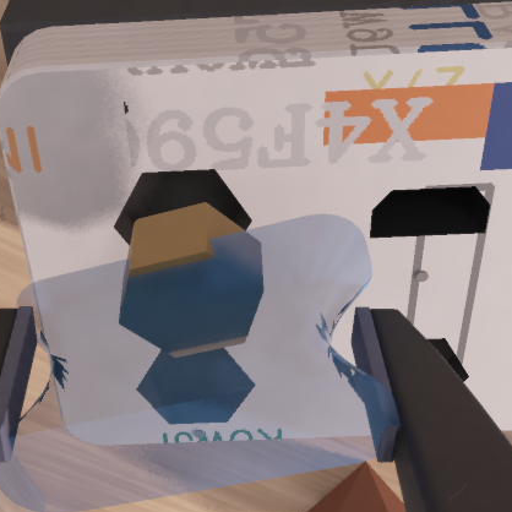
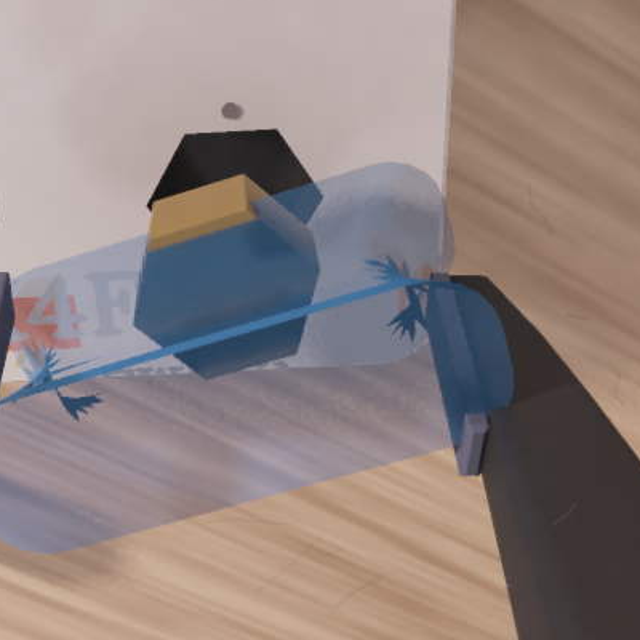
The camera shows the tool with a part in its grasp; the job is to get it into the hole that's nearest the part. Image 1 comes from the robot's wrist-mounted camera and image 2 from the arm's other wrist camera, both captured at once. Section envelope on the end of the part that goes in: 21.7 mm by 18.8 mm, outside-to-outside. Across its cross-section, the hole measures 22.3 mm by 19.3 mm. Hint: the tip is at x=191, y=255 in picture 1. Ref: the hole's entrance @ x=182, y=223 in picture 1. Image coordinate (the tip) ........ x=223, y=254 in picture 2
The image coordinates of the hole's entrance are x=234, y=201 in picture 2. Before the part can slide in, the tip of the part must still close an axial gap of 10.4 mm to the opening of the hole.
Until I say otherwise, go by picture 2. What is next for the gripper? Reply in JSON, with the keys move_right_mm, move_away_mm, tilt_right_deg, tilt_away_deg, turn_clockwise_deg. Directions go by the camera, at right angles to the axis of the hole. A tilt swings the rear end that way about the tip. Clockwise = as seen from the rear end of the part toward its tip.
{"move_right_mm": 1.5, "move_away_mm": -1.2, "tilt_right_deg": -1, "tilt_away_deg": 6, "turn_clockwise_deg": 15}
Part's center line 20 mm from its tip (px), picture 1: x=188, y=354
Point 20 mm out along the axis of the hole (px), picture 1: x=180, y=301
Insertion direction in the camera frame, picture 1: [0.00, -0.65, 0.76]
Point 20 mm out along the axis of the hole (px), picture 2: x=237, y=289
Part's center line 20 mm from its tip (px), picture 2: x=227, y=338
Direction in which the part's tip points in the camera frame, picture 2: [-0.02, -0.47, 0.88]
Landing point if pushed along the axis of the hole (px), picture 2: x=223, y=210
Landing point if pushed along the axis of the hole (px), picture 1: x=191, y=217
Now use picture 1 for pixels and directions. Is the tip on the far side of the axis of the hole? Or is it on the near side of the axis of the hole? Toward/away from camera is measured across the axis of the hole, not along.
Near side
